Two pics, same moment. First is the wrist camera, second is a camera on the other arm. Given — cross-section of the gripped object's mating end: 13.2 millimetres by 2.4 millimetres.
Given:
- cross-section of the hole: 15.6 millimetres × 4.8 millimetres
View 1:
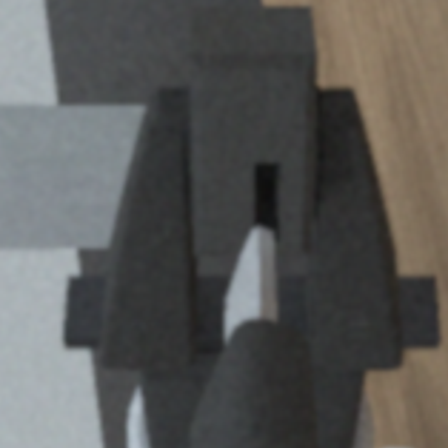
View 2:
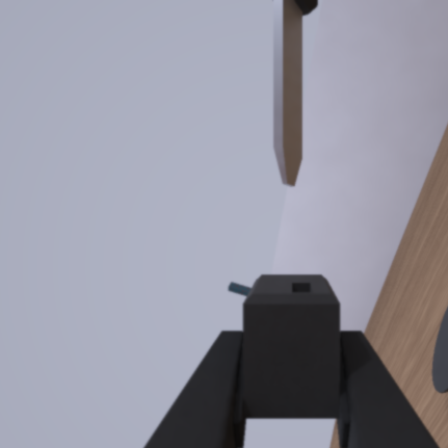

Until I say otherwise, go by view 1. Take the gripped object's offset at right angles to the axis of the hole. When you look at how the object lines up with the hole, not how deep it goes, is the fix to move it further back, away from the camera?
Yes

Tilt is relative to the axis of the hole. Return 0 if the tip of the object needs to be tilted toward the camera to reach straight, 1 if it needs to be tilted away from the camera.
0

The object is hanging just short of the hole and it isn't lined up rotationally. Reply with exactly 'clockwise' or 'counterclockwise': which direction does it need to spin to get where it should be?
counterclockwise

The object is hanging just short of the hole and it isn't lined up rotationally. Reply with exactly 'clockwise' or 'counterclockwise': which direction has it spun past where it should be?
clockwise

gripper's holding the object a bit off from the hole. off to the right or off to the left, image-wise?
to the left
